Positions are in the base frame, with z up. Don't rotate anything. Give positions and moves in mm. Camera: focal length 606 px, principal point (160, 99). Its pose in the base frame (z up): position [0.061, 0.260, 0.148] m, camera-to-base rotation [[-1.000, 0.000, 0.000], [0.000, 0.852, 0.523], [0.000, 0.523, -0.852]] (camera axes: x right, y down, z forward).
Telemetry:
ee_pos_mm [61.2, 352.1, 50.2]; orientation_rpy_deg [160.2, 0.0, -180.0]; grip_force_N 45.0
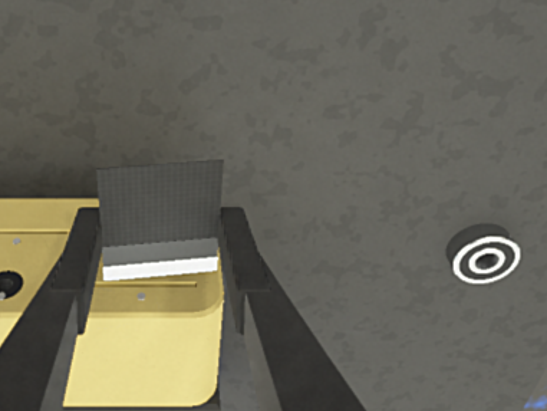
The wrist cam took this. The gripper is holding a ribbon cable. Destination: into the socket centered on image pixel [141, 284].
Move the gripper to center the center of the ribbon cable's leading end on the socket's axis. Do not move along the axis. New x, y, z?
[65.8, 352.1, 43.5]
